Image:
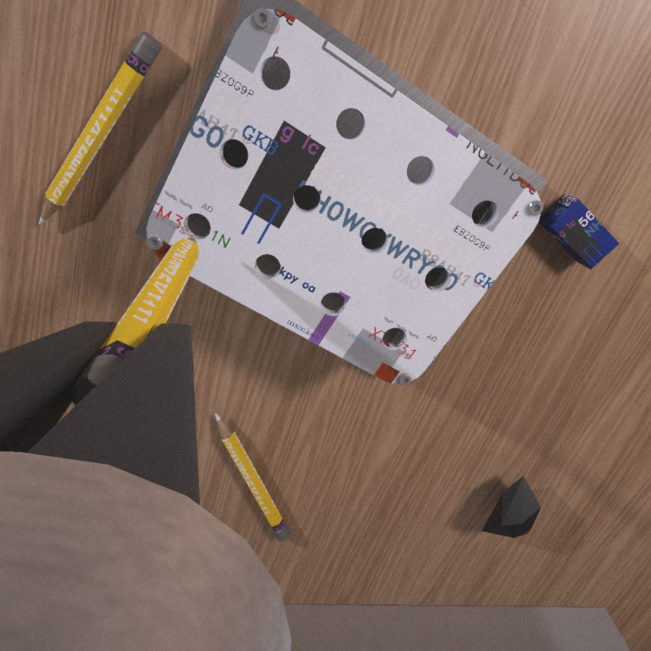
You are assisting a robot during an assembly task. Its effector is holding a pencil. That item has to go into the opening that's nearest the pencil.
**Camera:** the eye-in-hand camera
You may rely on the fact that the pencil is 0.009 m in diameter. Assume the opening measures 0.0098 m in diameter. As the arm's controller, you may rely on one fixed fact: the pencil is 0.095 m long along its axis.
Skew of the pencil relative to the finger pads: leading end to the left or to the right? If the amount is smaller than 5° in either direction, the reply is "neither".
neither
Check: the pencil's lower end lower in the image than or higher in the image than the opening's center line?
lower
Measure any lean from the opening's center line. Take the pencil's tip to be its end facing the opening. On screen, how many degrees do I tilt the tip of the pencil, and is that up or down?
4°, down
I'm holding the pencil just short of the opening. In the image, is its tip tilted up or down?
Up
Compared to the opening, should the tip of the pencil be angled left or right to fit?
Right.
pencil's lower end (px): [194, 237]
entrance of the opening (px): [196, 226]
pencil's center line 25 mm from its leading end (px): [179, 262]
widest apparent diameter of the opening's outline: 28 px
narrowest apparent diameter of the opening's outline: 26 px
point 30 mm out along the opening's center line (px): [175, 247]
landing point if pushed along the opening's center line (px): [199, 232]
